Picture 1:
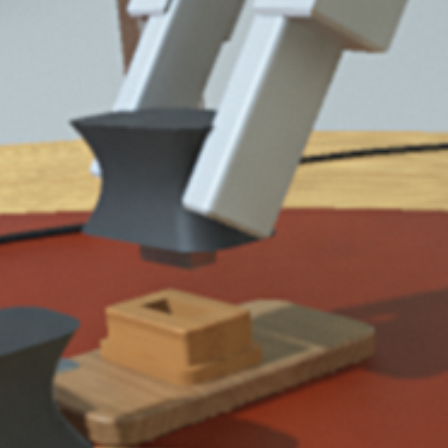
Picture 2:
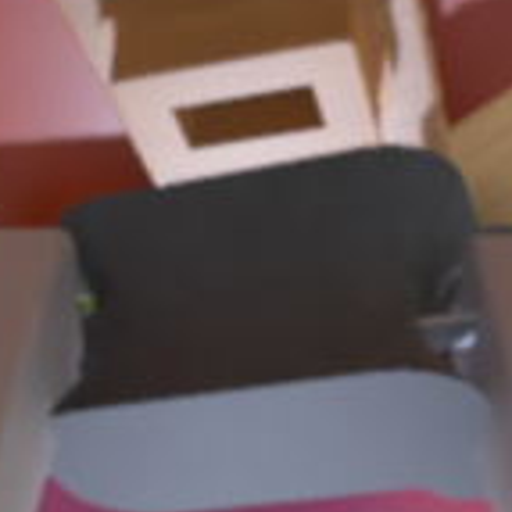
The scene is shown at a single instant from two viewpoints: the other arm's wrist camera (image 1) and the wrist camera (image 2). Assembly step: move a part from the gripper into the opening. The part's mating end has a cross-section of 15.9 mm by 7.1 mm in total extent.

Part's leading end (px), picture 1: (178, 261)
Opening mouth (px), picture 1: (176, 308)
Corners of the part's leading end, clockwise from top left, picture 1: (142, 260), (166, 253), (215, 263), (191, 270)
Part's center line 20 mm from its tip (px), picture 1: (169, 167)
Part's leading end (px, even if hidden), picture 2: (264, 190)
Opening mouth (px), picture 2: (249, 118)
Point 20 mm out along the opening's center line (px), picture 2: (245, 265)
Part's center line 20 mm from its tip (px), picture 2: (262, 353)
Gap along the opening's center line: 10.6 mm
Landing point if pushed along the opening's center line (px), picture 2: (266, 116)
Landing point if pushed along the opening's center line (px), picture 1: (182, 310)
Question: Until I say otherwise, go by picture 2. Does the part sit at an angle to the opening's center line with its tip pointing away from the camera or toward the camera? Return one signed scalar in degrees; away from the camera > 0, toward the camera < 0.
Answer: 0
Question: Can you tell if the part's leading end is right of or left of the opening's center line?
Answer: Right
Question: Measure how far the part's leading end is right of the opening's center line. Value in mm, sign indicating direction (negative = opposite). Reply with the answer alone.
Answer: 1.9
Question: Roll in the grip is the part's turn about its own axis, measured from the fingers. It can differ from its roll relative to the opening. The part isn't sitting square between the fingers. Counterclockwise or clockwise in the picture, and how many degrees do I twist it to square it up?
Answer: Clockwise, 18°
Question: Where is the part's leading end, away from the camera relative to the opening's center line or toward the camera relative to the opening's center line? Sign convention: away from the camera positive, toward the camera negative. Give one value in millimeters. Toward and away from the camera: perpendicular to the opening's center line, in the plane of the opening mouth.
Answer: -0.4
